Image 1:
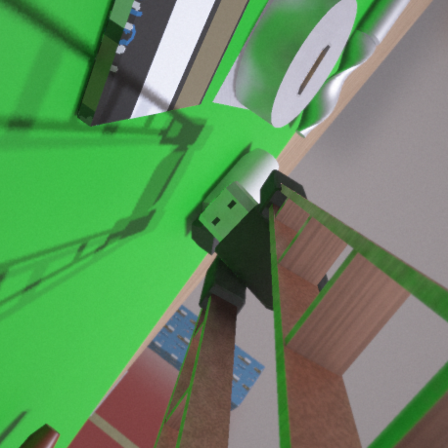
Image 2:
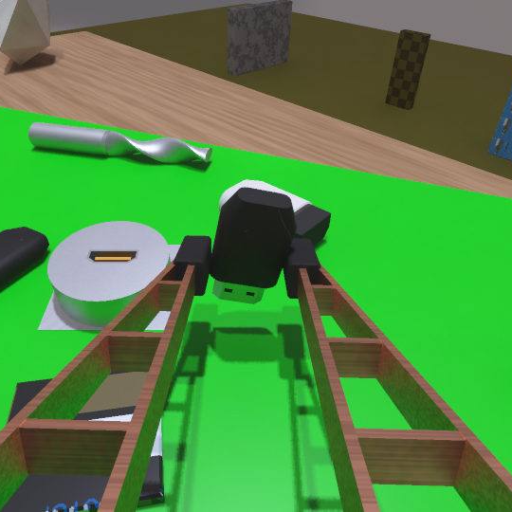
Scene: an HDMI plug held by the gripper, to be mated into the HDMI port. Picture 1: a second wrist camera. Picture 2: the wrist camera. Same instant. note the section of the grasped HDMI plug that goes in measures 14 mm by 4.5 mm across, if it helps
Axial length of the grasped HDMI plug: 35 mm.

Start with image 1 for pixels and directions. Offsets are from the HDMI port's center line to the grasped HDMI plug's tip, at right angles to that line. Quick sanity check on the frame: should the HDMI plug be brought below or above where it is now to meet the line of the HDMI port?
Above
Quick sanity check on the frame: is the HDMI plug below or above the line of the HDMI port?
Below
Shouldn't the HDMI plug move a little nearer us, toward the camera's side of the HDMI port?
No
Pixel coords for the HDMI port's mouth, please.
(312, 70)
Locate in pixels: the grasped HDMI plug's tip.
(216, 200)
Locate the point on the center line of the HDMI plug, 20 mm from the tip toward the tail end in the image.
(269, 257)
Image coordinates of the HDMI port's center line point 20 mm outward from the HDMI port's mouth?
(376, 111)
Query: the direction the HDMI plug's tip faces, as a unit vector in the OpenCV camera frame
[-0.67, -0.73, 0.12]
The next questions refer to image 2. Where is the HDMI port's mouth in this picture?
(112, 256)
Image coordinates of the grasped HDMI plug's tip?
(236, 296)
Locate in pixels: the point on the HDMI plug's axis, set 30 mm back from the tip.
(260, 213)
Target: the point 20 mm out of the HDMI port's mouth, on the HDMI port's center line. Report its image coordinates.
(99, 204)
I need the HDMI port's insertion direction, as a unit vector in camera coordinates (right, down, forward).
[-0.02, 0.74, 0.67]
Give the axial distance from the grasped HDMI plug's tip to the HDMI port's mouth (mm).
1.4 mm
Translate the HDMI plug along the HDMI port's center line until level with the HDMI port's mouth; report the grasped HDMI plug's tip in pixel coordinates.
(236, 299)
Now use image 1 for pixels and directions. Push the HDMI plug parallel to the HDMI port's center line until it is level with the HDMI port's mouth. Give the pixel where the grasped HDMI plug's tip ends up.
(211, 196)
